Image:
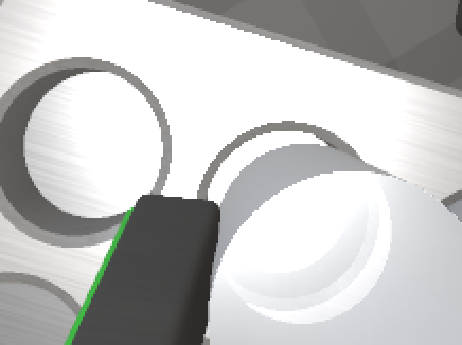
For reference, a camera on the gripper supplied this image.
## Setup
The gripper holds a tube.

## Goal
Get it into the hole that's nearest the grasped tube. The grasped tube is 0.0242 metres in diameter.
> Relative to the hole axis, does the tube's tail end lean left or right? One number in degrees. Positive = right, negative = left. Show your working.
Tip at [303, 231]
50 mm back along its center line: [327, 273]
If it were straight, that would be at [327, 273]
The difference has a component of 0.0 px left
At about 9.51 px/mm, that's 0.0 / 9.51 = 0.0 mm
Its tail end leans asin(0.0 / 50) = 0° that way
Final answer: 0
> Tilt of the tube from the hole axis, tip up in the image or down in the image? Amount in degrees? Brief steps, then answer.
Tip at [303, 231]
50 mm back along its center line: [327, 273]
If it were straight, that would be at [327, 273]
The difference has a component of 0.0 px down in the image
At about 9.81 px/mm, that's 0.0 / 9.81 = 0.0 mm
Its tail end leans asin(0.0 / 50) = 0° that way
Final answer: 0 deg
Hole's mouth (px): [287, 215]
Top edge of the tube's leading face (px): [304, 151]
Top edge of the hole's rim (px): [288, 131]
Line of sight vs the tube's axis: 6 deg
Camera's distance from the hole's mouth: 24.4 cm
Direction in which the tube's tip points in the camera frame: [-0.11, 0.16, 0.98]
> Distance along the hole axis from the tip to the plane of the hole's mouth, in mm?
Hard to tell when looking along the axis: roughly 7 to 33 mm. A look from the side would help.
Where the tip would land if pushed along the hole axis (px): [293, 215]
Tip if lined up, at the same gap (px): [295, 231]
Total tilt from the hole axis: 0 deg
